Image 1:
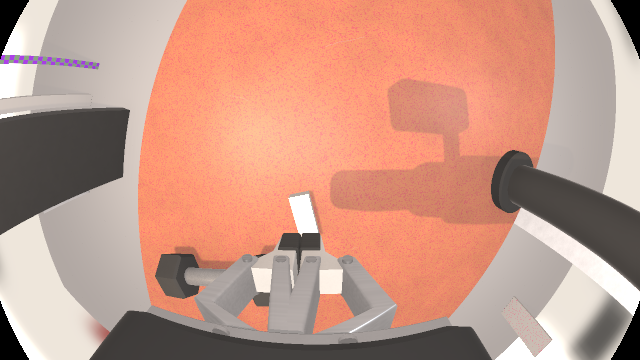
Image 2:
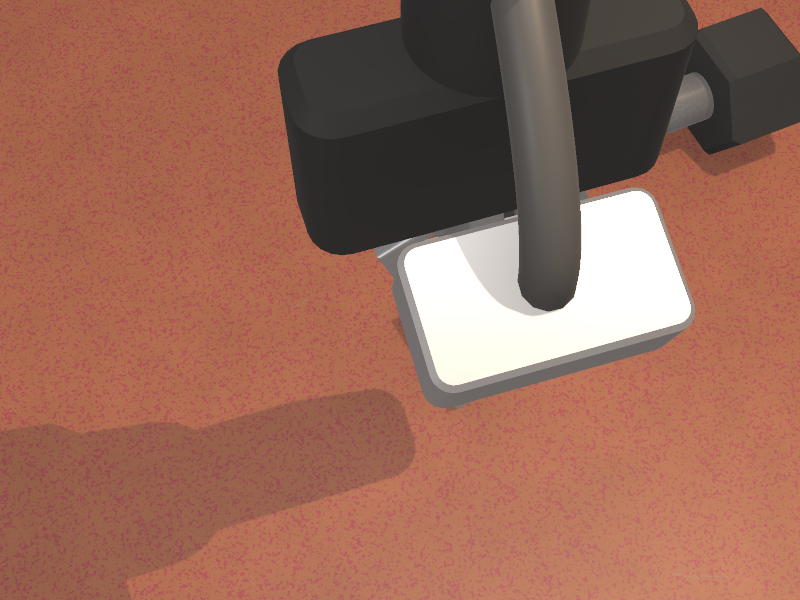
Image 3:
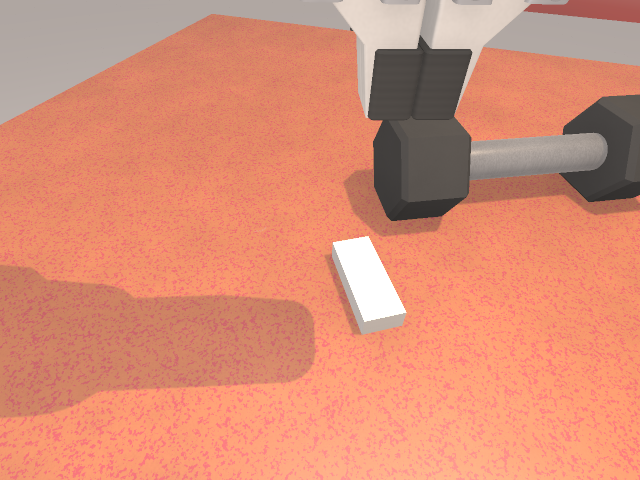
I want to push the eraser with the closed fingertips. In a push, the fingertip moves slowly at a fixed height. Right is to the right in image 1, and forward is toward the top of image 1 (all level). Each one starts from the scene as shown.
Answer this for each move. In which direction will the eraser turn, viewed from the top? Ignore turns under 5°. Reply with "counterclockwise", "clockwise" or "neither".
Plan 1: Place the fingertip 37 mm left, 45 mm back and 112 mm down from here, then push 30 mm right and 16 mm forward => clockwise
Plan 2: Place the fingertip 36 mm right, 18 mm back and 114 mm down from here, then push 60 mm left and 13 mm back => counterclockwise
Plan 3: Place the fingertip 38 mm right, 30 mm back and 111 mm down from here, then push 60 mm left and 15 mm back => clockwise
